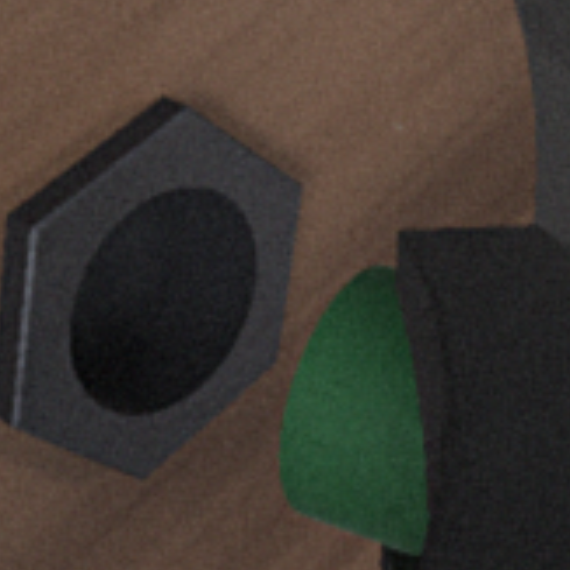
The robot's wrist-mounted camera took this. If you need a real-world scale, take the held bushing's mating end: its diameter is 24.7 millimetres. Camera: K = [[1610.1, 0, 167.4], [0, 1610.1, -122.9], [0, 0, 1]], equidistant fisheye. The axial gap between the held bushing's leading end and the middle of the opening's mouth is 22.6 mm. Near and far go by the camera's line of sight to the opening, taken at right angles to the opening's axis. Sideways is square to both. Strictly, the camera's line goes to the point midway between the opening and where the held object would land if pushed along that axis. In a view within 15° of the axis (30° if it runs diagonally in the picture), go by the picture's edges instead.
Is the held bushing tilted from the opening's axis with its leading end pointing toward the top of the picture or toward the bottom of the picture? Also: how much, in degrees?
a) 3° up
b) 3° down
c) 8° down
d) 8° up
c
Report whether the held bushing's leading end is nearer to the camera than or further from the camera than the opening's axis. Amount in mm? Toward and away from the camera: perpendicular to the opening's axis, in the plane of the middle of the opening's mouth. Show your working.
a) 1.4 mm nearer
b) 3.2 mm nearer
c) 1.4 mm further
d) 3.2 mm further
Leading end at (348, 391), opening at (167, 303)
Gap along the axis ≈ 22.6 mm
Pushed straight in, it lands at (188, 309)
Its miss has a component of 21.4 px further from the camera
Scale that way ≈ 6.62 px/mm
Offset = 21.4 / 6.62 = 3.2 mm
So: d
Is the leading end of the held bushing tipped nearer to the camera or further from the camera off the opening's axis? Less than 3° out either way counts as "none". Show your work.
Leading end at (348, 391)
10 mm back along its center line: (445, 421)
If it were straight, that would be at (429, 431)
The difference has a component of 11.9 px further from the camera
At about 5.87 px/mm, that's 11.9 / 5.87 = 2.0 mm
Its rear end leans asin(2.0 / 10) = 12° that way, so its leading end points nearer to the camera
So: nearer
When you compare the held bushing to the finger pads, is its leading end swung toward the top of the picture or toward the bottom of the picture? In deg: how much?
up, 1°
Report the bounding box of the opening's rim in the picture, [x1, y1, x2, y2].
[69, 186, 257, 415]
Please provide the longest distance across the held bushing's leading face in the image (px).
262 px
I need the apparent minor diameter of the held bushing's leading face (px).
105 px
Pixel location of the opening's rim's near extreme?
(89, 261)
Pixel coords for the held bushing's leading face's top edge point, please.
(393, 268)
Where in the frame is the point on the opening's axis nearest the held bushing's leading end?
(328, 386)
